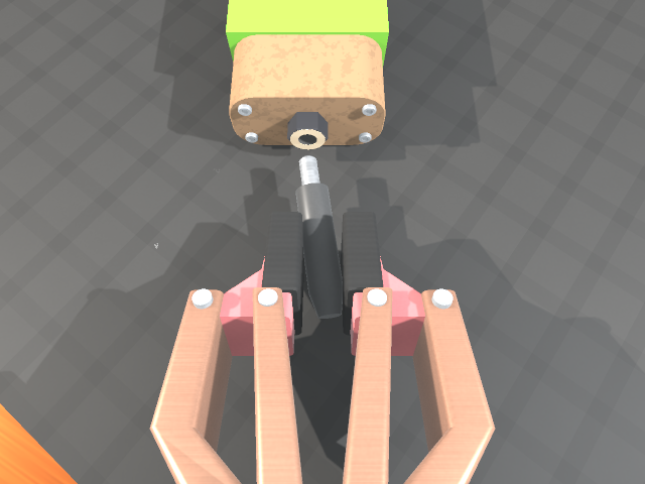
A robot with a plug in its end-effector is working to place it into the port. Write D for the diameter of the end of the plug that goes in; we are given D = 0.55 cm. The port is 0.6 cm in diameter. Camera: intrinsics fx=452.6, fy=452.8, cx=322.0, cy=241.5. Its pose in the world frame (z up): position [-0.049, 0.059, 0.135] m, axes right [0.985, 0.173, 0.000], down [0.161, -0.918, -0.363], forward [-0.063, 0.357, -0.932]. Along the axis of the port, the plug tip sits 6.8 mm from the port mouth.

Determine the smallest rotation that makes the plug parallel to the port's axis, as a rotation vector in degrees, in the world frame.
[-2, 0, -8]

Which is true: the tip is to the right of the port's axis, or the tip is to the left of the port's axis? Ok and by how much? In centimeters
0.00 cm

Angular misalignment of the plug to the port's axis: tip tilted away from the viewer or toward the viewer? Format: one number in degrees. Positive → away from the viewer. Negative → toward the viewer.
-2

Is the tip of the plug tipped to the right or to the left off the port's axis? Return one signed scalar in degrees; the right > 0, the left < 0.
-8

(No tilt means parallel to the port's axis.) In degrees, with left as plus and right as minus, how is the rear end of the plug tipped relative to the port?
-8°

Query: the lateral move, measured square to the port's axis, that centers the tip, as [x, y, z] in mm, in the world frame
[0.0, 0.0, 0.2]

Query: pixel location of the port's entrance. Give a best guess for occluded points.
(307, 139)

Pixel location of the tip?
(307, 158)

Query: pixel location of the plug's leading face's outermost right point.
(313, 158)

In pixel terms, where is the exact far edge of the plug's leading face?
(307, 161)

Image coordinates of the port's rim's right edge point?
(317, 139)

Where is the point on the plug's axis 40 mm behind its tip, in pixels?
(325, 282)

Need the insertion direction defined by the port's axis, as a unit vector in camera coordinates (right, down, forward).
[0.00, -0.93, 0.36]

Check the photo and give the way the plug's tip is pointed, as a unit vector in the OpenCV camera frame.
[-0.13, -0.94, 0.32]

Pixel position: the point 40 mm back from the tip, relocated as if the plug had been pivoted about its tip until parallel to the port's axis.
(305, 282)

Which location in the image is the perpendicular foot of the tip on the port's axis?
(307, 158)

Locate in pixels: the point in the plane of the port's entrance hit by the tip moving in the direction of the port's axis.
(307, 140)
